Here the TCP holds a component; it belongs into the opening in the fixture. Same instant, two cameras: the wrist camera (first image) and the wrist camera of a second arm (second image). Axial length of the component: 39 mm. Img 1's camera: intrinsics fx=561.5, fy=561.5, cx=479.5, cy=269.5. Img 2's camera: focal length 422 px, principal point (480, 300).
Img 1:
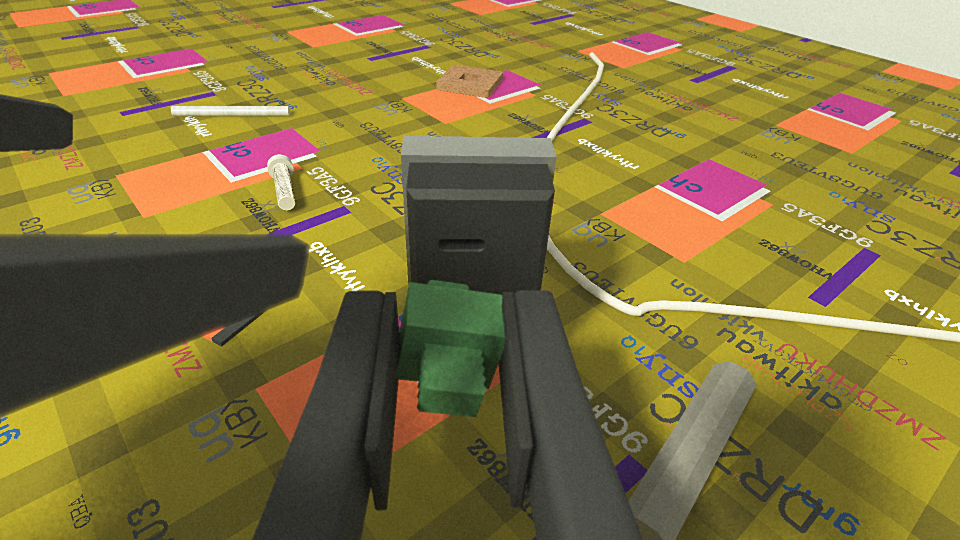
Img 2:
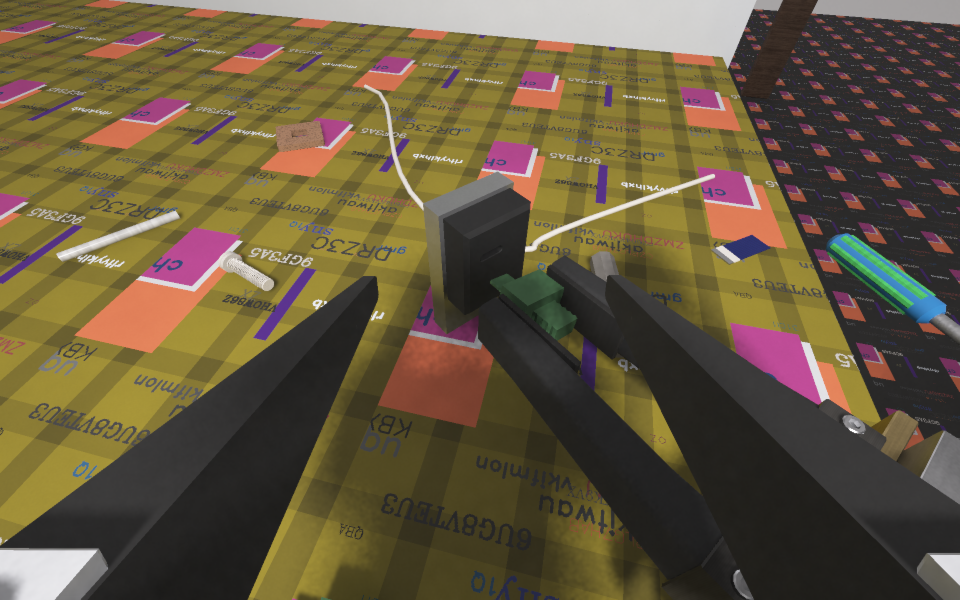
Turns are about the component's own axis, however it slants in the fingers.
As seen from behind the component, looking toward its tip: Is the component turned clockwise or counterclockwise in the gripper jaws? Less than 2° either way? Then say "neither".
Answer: clockwise
